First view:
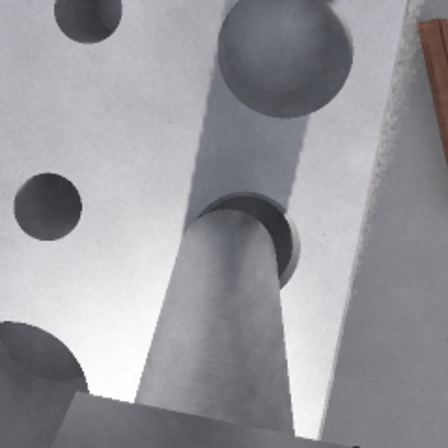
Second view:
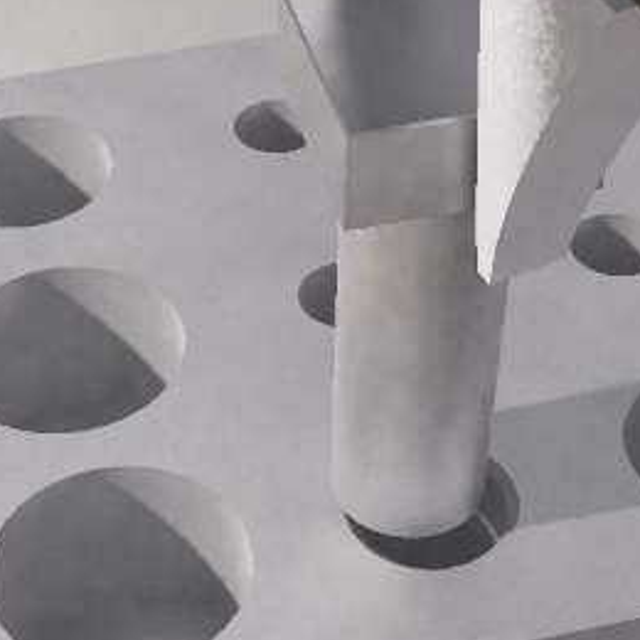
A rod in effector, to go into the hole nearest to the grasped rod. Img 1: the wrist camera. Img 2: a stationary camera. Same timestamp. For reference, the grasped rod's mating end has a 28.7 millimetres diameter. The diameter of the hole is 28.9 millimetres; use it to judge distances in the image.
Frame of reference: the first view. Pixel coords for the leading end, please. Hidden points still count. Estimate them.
(227, 255)
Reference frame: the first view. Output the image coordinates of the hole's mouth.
(244, 247)
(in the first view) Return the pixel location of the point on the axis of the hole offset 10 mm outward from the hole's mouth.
(244, 265)
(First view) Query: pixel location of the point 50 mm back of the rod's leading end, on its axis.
(215, 383)
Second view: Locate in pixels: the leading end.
(407, 486)
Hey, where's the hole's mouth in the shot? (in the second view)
(430, 502)
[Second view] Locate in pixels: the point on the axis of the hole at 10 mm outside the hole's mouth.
(433, 466)
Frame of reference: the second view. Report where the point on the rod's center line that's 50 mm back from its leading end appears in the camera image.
(422, 288)
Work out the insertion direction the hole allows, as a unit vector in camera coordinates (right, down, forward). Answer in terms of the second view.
[0.04, 0.68, 0.73]
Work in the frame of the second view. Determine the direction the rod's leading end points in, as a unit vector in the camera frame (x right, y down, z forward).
[0.02, 0.68, 0.73]
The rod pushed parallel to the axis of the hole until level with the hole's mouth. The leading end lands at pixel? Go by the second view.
(407, 487)
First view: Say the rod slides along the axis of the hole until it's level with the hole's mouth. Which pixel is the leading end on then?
(227, 254)
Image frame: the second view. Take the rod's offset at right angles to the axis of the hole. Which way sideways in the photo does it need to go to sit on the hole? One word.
right
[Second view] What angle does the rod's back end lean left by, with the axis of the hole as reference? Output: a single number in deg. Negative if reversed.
-1.0
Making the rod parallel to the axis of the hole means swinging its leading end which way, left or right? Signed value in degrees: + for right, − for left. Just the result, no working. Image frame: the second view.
1.0
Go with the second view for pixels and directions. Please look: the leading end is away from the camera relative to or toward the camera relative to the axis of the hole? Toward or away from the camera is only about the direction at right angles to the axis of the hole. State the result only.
Away
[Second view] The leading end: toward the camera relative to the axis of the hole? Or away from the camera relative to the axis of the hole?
Away
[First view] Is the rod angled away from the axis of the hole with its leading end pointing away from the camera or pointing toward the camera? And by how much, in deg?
Away, 1.0°
